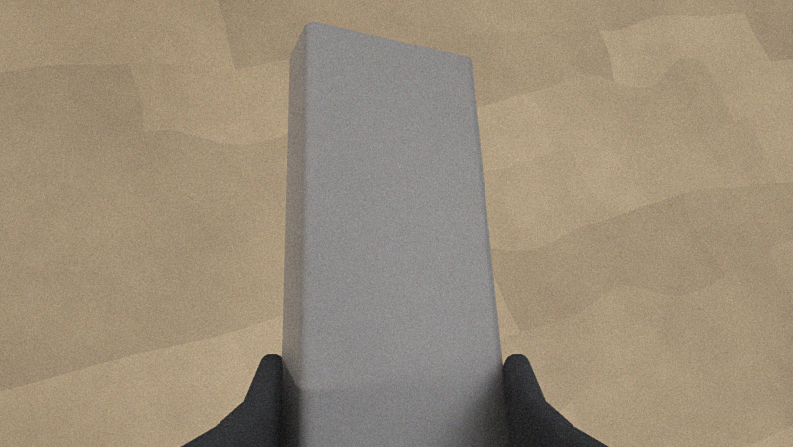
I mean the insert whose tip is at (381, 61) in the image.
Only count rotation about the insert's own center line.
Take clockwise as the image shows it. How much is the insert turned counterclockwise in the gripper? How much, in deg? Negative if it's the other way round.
-22

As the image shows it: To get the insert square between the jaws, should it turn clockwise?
no
